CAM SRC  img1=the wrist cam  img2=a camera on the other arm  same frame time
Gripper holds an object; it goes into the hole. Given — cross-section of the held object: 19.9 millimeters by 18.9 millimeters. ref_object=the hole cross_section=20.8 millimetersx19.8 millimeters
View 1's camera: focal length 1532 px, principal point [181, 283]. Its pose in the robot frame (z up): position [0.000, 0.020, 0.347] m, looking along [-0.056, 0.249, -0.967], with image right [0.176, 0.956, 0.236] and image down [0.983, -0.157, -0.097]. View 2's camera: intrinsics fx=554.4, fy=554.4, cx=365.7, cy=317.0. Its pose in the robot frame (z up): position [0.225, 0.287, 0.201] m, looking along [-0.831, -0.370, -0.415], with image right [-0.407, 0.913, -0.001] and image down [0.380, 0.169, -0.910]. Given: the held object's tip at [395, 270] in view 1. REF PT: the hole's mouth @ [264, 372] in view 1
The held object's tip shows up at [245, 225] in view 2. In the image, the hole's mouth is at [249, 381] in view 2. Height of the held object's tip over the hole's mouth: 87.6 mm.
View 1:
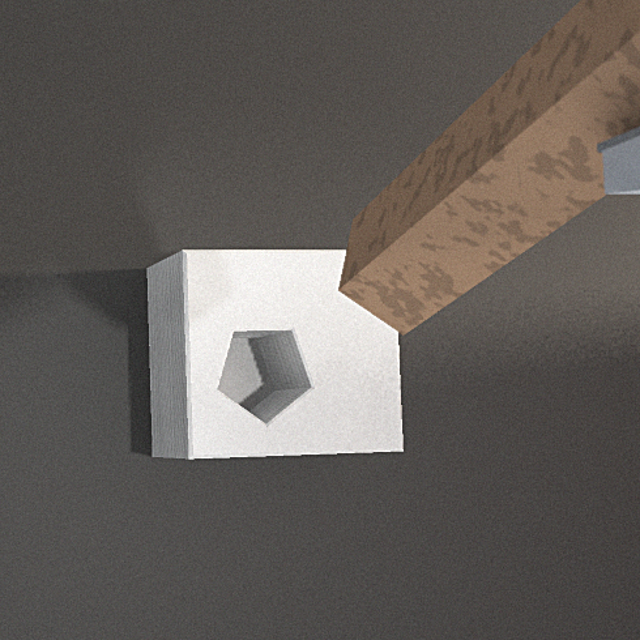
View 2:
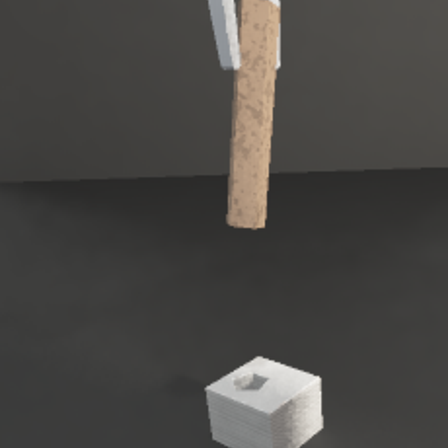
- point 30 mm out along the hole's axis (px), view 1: [309, 365]
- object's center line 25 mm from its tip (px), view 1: [461, 217]
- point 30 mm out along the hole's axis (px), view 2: [244, 334]
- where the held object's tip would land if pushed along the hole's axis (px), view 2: [258, 370]
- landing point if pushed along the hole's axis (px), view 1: [242, 314]
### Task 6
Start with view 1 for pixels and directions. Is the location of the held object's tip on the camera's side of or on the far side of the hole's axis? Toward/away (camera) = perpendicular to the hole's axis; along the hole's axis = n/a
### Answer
camera's side
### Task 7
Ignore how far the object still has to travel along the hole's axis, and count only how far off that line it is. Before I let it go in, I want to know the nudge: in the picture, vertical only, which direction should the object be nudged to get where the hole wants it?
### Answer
Down
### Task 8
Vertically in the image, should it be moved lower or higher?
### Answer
Lower
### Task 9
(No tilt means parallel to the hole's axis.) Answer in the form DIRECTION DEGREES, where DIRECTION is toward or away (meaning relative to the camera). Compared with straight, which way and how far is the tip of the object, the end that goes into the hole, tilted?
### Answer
toward 3
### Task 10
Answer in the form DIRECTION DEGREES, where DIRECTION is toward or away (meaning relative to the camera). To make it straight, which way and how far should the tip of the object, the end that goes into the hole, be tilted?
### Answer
away 3
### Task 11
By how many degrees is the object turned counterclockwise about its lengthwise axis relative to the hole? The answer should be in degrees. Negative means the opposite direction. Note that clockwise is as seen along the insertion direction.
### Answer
0
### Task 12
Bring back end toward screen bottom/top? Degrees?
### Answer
Toward screen bottom, 11°
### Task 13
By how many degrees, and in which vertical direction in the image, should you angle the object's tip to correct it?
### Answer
11° up
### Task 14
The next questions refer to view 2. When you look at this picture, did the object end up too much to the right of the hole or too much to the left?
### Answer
right
